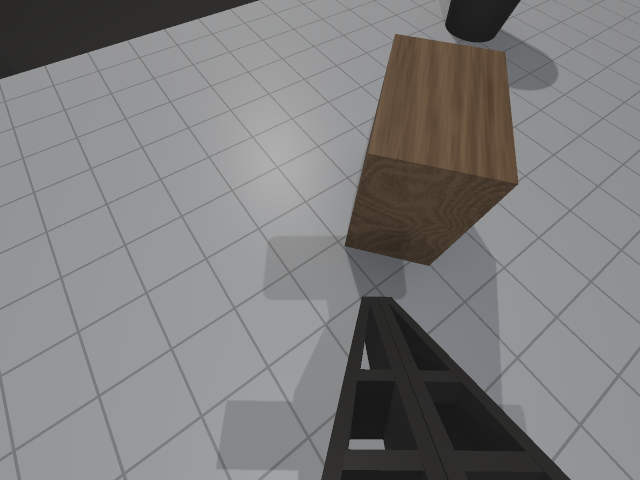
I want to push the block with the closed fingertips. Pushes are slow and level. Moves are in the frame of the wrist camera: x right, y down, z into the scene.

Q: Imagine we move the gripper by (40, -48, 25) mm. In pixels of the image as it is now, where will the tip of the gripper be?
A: (468, 167)

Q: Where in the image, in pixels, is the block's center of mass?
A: (413, 162)

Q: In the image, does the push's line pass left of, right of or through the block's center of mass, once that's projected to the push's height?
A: Right of it

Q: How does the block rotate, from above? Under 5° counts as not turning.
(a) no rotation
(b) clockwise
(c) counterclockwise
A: c

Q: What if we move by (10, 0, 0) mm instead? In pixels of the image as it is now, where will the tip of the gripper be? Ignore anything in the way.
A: (409, 316)

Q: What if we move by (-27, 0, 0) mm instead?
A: (275, 316)

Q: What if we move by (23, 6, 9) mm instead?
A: (441, 328)

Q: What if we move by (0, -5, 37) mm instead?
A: (355, 278)

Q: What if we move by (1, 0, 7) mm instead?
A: (372, 309)

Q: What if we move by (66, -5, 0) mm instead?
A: (613, 297)

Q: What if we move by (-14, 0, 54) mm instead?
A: (321, 284)

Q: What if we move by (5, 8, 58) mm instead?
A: (360, 300)
